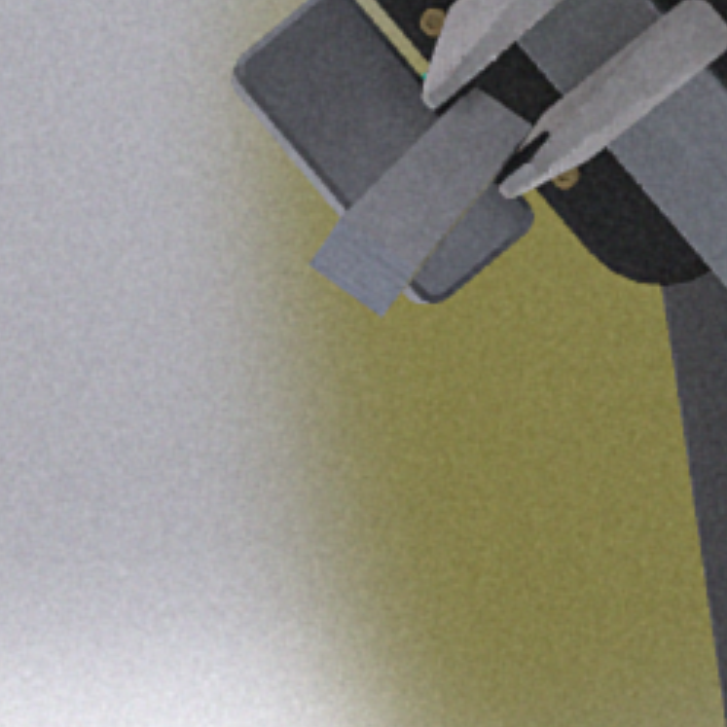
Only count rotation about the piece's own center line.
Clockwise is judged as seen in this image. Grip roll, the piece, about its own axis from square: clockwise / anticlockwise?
Anticlockwise
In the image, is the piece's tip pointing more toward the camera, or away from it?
Toward
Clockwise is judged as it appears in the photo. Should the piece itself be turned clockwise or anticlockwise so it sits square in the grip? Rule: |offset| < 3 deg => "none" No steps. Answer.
Clockwise
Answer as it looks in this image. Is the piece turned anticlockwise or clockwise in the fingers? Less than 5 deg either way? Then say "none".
Anticlockwise
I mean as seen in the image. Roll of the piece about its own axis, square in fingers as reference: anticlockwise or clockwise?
Anticlockwise
